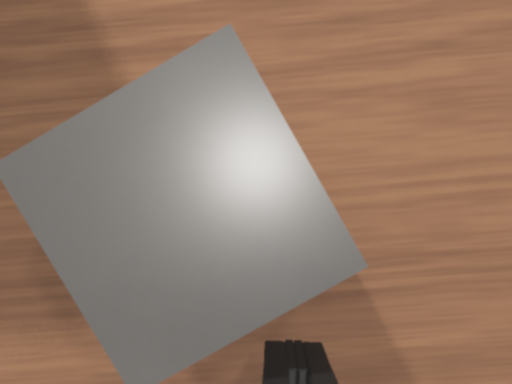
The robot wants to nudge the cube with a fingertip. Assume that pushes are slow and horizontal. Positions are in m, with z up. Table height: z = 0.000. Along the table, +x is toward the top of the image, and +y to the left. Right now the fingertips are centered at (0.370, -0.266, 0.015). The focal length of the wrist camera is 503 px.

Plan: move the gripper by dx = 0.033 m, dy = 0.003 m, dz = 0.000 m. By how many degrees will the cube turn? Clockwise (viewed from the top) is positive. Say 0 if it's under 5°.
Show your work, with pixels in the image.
The push goes from (292, 349) to (283, 239).
In the image, it goes mostly up.
The center of mass is at (198, 202). Projected to the push's height, it's at (204, 198).
The push's line passes right of the center of mass.
Pushing up, right of the center of mass, turns it counterclockwise.
Answer: -15

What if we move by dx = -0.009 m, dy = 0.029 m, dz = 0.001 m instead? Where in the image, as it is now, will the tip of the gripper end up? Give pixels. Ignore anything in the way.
(197, 379)

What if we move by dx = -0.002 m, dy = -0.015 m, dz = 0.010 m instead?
(347, 368)

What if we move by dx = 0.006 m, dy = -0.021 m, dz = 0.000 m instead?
(362, 331)
